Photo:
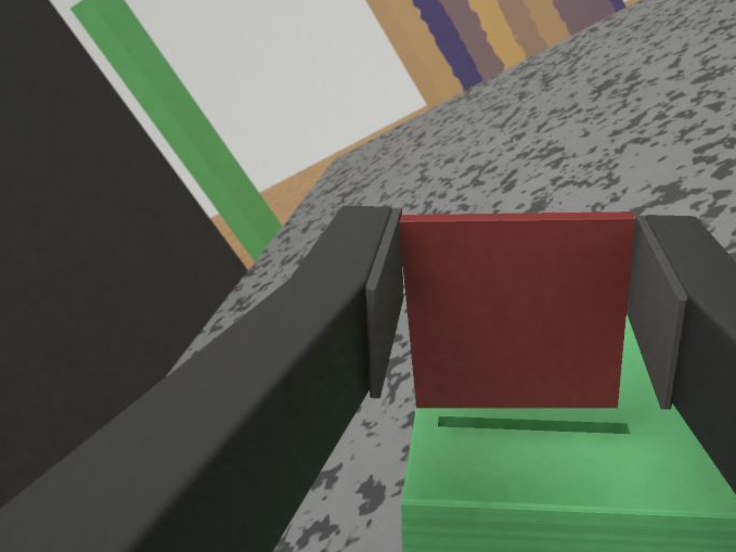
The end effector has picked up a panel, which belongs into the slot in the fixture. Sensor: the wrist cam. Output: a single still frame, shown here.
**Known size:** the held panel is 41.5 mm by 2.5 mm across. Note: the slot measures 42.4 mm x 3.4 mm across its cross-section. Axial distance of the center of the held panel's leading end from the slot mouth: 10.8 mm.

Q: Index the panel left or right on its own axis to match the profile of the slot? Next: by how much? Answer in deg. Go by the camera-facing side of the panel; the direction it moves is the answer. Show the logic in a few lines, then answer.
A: Across its leading end, its midline runs from (416, 404) to (616, 404)
Matched to the slot, that would run from (416, 404) to (616, 404)
So it's rolled about 0°
Final answer: 0°
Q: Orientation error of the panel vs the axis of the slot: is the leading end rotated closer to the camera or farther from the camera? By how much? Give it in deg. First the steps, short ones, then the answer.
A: If it were straight, the panel would be seen about 51° from end-on
It's seen about 44° from end-on
Its rear end leans 51 - 44 = 7° closer to the camera, so its leading end points farther from the camera
Final answer: farther, 7°
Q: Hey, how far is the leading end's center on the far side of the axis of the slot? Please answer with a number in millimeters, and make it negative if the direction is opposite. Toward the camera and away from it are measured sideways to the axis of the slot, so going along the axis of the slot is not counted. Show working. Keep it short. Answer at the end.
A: Leading end at (516, 404), slot at (533, 424)
Gap along the axis ≈ 10.8 mm
Pushed straight in, it lands at (513, 445)
Its miss has a component of 22.5 px closer to the camera
Scale that way ≈ 3.27 px/mm
Offset = 22.5 / 3.27 = 6.9 mm
Final answer: -6.9
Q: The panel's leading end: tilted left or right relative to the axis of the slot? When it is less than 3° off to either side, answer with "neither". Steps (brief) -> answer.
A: Leading end at (516, 404)
30 mm back along its center line: (515, 286)
If it were straight, that would be at (523, 276)
The difference has a component of 6.2 px left
At about 5.28 px/mm, that's 6.2 / 5.28 = 1.2 mm
Its rear end leans asin(1.2 / 30) = 2° that way, so its leading end points right
Final answer: neither
